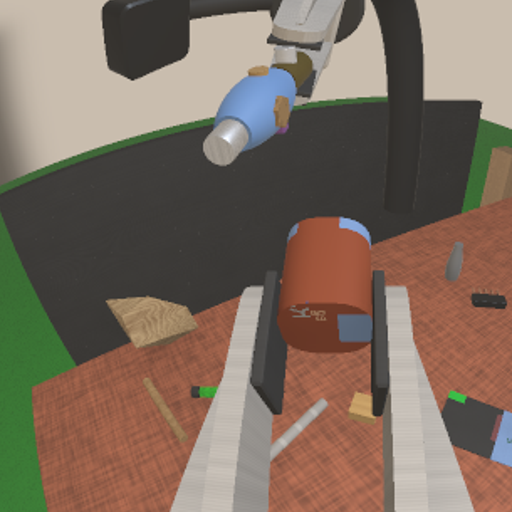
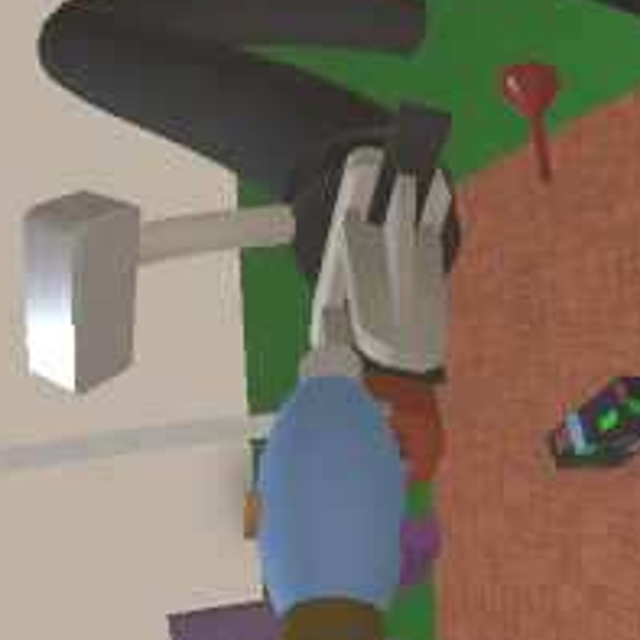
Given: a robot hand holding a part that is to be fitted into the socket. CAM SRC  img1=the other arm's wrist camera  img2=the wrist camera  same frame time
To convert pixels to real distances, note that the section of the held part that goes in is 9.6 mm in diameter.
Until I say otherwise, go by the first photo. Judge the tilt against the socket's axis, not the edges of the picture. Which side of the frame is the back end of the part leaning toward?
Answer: Right

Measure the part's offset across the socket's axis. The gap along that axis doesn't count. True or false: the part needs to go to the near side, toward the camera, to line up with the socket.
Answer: False

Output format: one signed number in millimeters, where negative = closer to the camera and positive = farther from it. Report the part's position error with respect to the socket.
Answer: -7.5
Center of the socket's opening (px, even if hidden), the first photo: [331, 248]
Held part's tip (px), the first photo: [218, 151]
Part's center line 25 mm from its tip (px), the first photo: [255, 108]
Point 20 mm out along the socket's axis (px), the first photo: [334, 195]
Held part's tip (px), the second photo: [330, 365]
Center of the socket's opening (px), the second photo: [391, 454]
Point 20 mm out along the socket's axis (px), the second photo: [396, 519]
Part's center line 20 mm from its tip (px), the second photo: [330, 460]
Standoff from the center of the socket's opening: 0.0190 m
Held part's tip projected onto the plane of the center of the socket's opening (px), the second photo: [332, 313]
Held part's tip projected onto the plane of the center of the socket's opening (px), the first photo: [197, 199]
